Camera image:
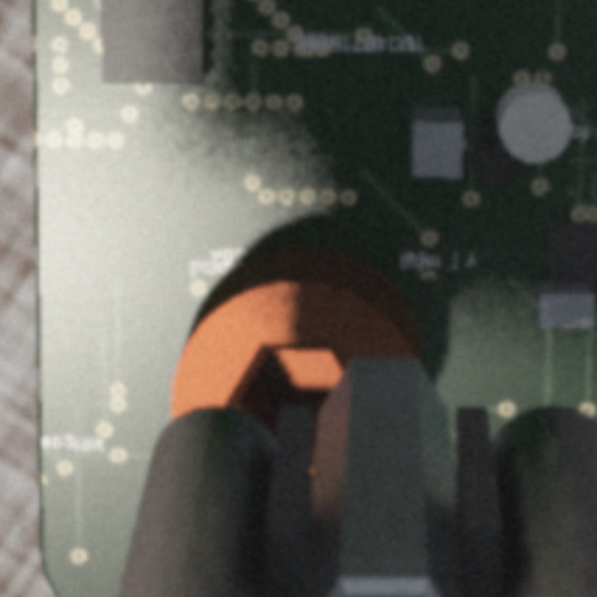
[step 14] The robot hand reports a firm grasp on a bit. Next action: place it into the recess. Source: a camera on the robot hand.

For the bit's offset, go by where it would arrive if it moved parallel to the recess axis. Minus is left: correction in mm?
-7 mm
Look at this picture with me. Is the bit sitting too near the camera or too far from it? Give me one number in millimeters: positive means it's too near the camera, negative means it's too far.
+5 mm
